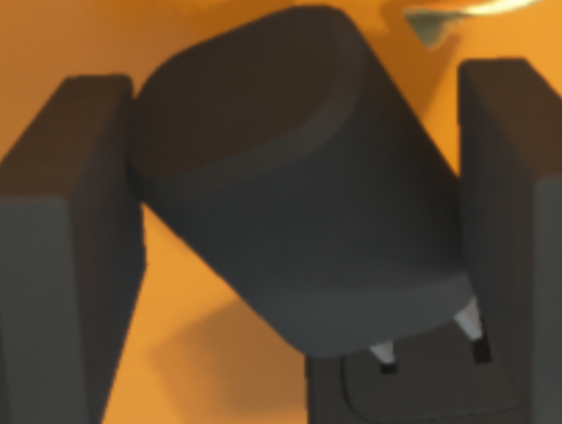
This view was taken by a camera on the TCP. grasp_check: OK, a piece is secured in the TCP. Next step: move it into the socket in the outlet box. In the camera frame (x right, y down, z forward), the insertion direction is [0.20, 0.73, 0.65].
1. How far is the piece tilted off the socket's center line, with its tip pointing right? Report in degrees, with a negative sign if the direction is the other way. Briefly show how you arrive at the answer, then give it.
Tip at (430, 330)
50 mm back along its center line: (253, 118)
If it were straight, that would be at (385, 81)
The difference has a component of 137.1 px left
At about 9.36 px/mm, that's 137.1 / 9.36 = 14.6 mm
Its rear end leans asin(14.6 / 50) = 17° that way, so its tip points right
So: 17
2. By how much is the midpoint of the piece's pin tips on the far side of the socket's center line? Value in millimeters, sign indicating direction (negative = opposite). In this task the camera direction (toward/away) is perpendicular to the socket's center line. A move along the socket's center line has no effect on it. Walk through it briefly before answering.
Tip at (430, 330), socket at (432, 344)
Gap along the axis ≈ 2.1 mm
Pushed straight in, it lands at (432, 338)
Its miss has a component of 6.0 px away from the camera
Scale that way ≈ 6.67 px/mm
Offset = 6.0 / 6.67 = 0.9 mm
So: 0.9
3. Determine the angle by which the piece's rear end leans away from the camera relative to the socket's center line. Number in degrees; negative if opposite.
0
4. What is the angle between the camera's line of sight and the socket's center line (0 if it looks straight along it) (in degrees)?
30
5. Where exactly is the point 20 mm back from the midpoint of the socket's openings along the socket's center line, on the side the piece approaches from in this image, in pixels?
(417, 262)
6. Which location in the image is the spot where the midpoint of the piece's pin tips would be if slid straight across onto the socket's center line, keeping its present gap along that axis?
(431, 336)
